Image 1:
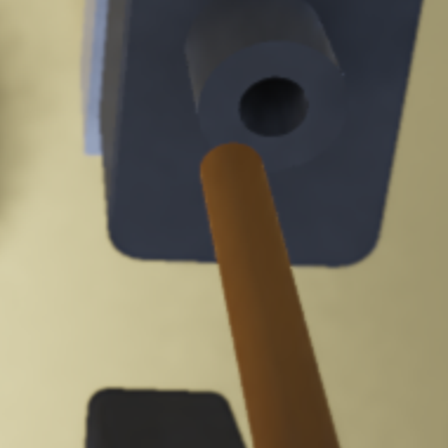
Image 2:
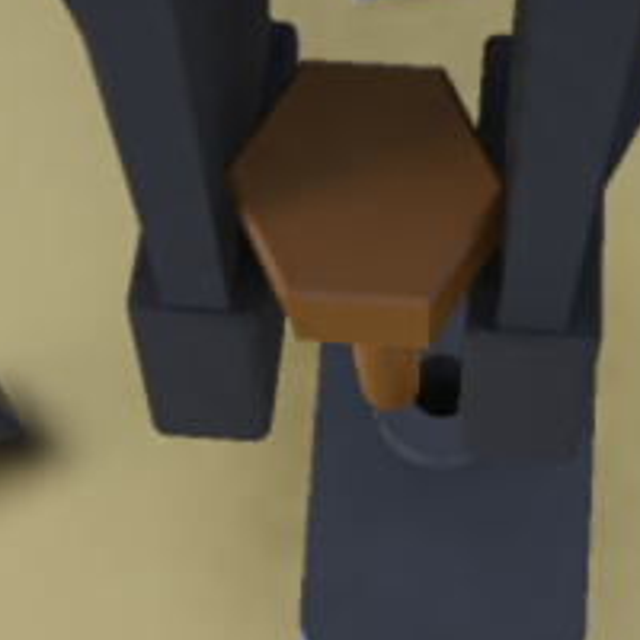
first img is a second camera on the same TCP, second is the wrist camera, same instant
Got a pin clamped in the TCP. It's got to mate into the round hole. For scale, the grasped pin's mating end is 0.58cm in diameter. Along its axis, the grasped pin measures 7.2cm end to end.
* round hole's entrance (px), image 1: (273, 107)
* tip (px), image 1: (231, 169)
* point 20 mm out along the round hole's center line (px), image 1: (315, 241)
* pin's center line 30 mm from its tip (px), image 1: (292, 431)
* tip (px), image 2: (390, 382)
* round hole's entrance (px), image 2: (441, 385)
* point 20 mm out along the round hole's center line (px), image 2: (443, 350)
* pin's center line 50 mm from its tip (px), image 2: (375, 266)
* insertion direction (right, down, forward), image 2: [0.03, 0.22, 0.98]
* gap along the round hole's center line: 8.5 mm
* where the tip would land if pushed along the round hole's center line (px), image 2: (391, 395)
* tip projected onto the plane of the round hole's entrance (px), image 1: (219, 117)

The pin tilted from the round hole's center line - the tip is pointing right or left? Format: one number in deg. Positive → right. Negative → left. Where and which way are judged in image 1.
0.0

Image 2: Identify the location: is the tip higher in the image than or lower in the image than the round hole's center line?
lower

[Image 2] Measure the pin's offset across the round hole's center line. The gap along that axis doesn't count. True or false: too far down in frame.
True

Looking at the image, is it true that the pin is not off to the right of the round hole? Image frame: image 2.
Yes

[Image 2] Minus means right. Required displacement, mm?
-5.2 mm
